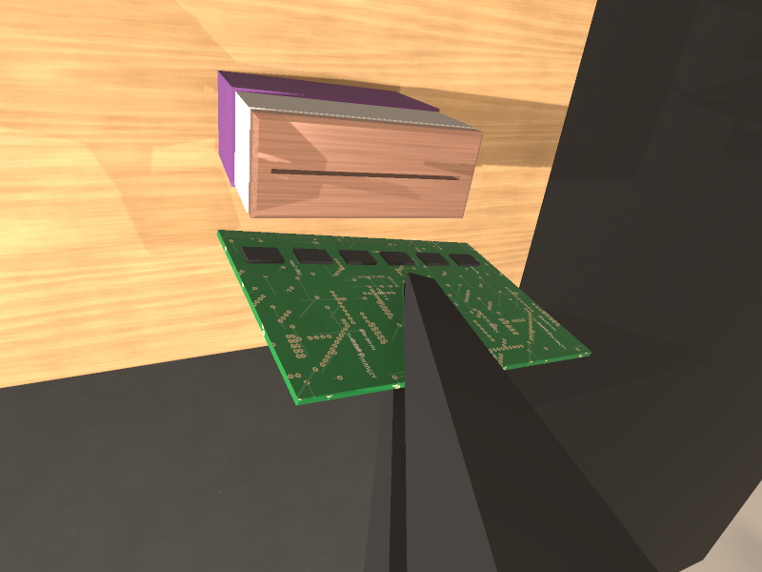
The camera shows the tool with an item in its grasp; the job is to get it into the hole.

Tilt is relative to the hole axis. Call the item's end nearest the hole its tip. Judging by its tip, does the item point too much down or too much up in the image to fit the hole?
up
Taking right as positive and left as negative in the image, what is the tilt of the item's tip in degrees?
-6°
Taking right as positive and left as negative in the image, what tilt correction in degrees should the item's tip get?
6°
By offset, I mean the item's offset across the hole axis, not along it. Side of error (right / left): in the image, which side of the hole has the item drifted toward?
Left
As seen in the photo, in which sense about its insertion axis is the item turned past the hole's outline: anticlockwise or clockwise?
clockwise
